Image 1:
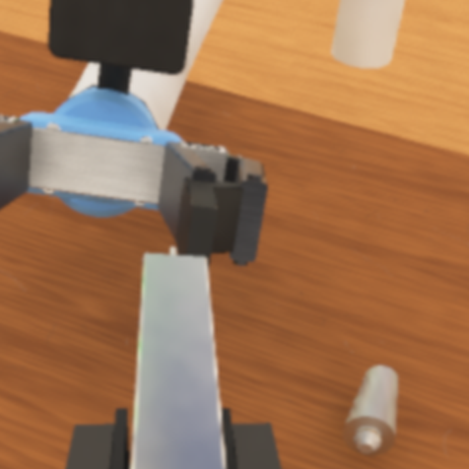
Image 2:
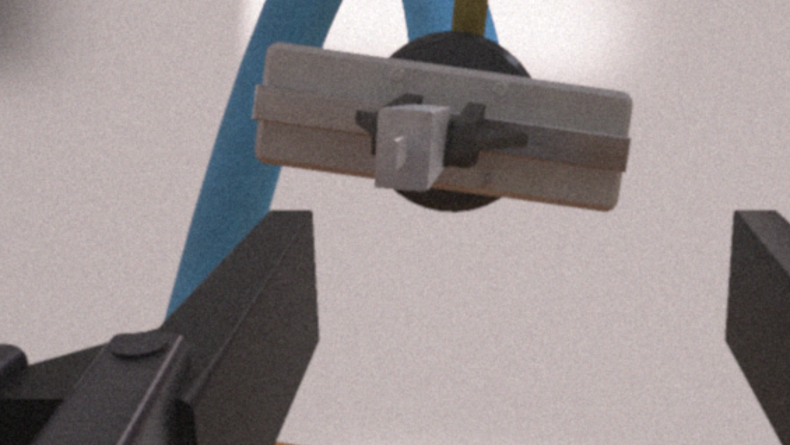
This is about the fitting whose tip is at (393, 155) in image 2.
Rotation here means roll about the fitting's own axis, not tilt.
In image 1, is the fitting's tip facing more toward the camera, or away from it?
away
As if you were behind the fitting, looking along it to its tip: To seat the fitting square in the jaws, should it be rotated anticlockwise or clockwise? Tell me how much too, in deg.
anticlockwise, 4°
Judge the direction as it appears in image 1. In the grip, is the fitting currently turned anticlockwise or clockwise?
clockwise
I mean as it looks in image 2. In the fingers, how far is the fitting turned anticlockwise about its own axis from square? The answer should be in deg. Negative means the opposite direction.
+4
